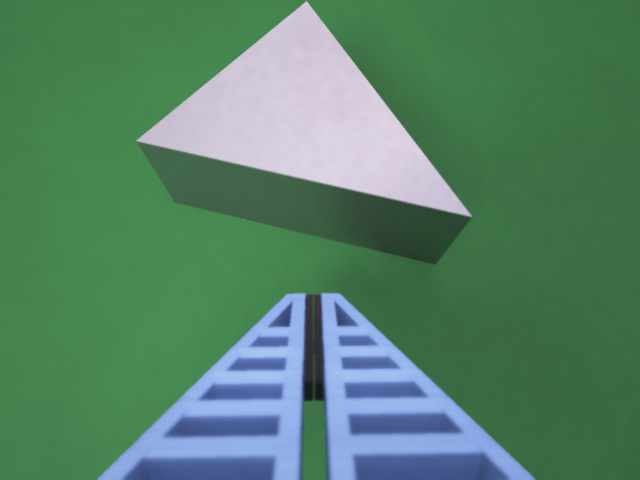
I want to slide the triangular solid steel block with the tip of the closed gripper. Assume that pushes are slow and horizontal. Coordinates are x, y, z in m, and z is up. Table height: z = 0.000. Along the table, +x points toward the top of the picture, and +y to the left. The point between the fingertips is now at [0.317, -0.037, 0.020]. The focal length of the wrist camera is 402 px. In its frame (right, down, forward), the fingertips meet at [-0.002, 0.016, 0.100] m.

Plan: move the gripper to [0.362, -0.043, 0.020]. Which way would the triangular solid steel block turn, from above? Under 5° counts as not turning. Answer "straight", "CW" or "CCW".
CCW

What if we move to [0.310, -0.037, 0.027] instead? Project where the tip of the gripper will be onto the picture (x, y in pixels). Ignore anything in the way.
[313, 322]

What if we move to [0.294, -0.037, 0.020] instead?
[312, 399]
